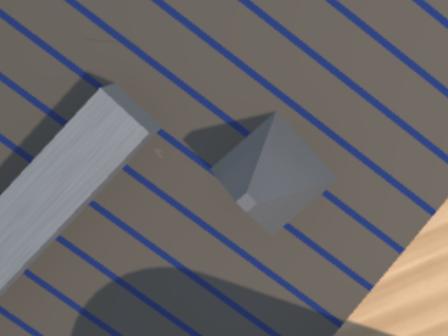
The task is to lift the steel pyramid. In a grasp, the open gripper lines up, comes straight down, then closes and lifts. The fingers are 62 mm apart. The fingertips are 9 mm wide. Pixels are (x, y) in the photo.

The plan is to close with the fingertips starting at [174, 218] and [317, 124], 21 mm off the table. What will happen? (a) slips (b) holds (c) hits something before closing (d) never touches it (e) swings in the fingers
b
